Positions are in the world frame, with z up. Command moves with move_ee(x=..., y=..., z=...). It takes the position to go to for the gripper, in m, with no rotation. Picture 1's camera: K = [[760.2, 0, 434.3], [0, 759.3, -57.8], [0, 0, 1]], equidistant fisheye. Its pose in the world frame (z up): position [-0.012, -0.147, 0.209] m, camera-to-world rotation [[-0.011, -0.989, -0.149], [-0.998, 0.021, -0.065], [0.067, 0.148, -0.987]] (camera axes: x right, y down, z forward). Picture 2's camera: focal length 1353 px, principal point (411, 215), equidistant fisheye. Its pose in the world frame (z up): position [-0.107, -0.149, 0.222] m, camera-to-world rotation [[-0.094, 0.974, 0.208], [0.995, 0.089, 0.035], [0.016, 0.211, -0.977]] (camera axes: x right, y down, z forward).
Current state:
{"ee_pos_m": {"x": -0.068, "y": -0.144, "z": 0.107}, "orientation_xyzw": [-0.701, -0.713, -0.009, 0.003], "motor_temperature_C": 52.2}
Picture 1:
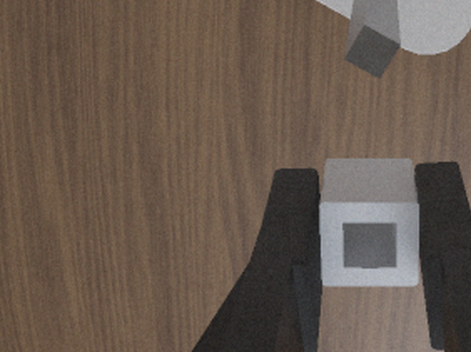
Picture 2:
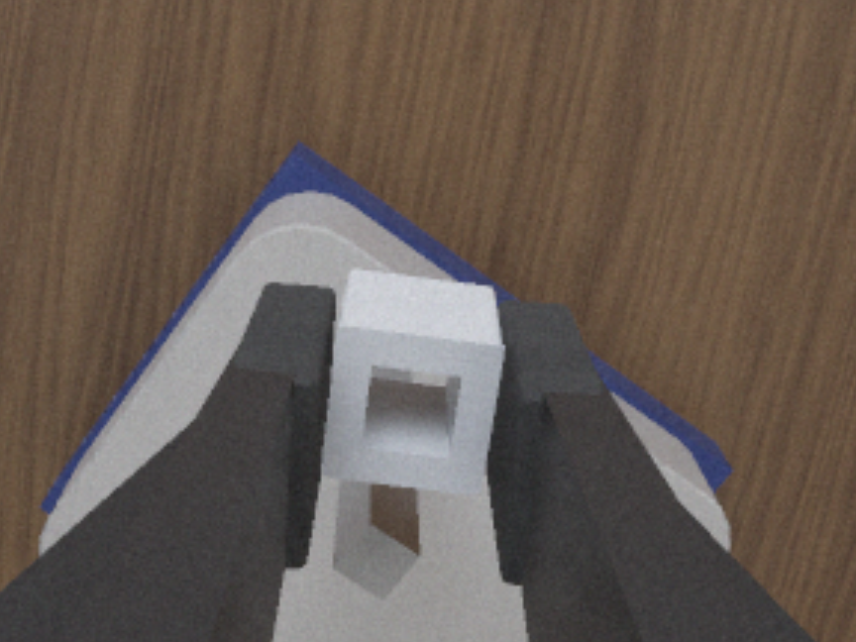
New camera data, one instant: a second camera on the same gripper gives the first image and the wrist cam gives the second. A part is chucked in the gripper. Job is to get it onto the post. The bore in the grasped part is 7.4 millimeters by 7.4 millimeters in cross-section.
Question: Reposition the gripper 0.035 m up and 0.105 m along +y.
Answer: move_ee(x=-0.068, y=-0.039, z=0.142)
